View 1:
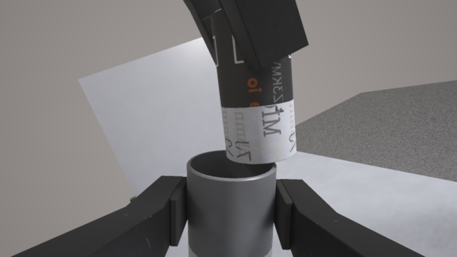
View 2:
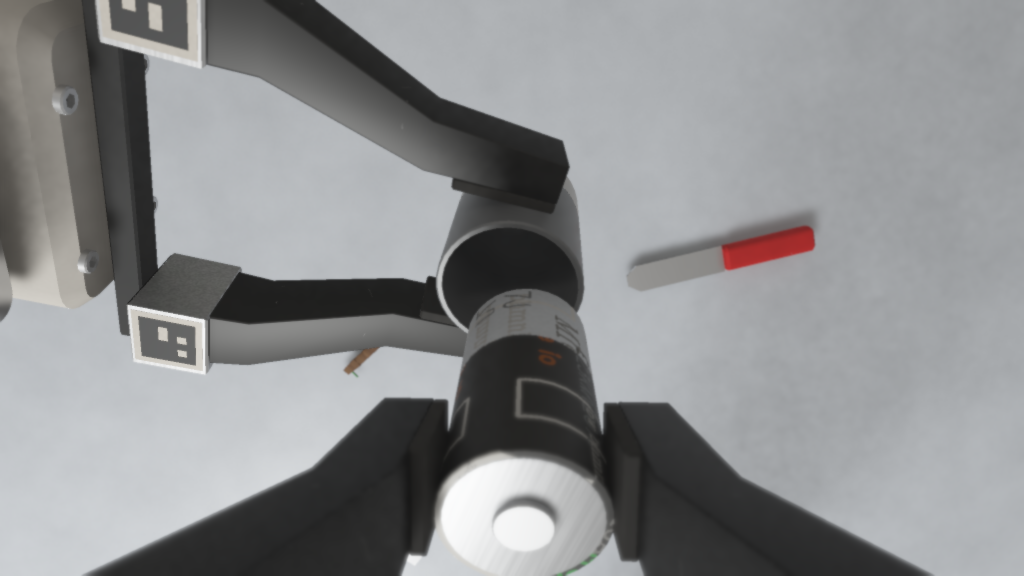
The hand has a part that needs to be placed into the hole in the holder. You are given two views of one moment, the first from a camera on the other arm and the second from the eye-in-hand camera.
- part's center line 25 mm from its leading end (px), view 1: (255, 85)
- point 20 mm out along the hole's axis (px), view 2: (502, 348)
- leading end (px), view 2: (526, 341)
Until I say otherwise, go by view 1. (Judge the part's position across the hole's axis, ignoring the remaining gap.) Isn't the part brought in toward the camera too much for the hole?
No
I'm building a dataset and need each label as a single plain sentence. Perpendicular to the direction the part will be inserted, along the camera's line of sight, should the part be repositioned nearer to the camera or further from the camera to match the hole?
It should be repositioned nearer to the camera.
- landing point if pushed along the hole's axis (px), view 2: (526, 336)
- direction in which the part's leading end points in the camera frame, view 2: [0.03, -0.43, 0.90]
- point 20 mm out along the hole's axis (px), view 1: (232, 105)
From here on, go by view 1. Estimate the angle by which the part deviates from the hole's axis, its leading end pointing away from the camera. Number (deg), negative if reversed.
0.7
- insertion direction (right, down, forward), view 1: [-0.01, 0.98, 0.21]
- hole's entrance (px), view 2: (509, 288)
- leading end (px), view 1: (260, 152)
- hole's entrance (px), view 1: (231, 162)
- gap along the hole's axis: 0.16 cm
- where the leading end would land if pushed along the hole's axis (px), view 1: (260, 156)
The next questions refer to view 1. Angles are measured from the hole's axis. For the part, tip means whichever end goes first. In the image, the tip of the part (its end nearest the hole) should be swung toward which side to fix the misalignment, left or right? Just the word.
left
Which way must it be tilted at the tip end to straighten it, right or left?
left
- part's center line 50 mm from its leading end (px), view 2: (523, 522)
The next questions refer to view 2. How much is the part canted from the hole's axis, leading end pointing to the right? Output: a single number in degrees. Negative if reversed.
-1.3
